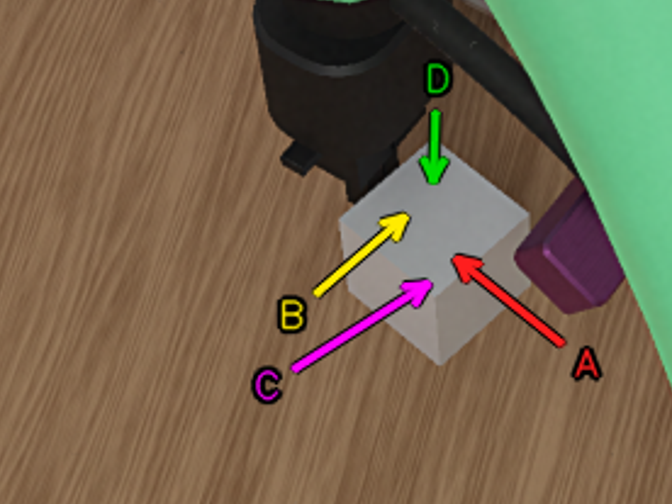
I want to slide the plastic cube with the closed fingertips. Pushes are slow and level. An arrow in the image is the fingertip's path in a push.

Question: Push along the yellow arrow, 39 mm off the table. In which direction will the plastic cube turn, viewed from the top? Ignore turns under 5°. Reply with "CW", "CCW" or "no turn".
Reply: CW
